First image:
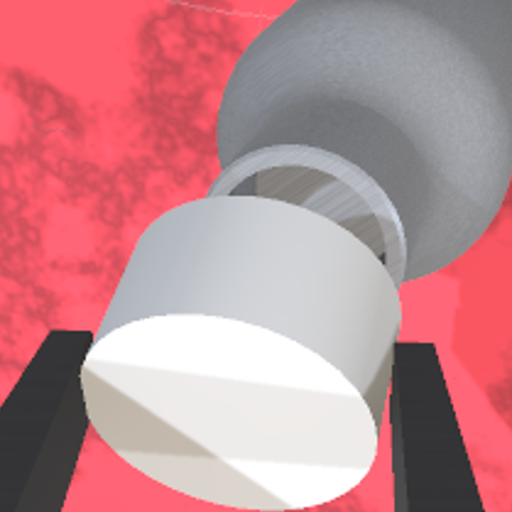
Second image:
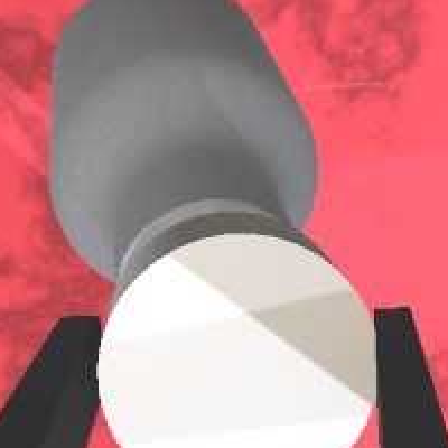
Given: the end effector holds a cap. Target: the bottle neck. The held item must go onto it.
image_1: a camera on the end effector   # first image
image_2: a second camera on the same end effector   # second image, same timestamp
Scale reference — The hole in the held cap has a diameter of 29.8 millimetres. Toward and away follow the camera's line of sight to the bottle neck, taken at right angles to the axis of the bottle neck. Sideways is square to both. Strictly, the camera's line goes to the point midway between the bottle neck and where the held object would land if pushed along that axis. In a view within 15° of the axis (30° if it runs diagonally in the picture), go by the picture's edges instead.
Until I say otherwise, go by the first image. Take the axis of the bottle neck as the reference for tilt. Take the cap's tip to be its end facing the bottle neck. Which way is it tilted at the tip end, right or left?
left
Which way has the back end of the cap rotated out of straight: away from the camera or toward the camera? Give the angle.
Away from the camera, 15°
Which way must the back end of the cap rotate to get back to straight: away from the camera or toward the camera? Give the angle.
Toward the camera, 15°
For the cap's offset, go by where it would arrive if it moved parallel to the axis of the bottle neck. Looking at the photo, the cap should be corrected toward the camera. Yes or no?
Yes
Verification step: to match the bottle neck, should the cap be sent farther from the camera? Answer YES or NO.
NO
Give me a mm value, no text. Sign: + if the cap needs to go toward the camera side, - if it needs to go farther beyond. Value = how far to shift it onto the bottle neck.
1
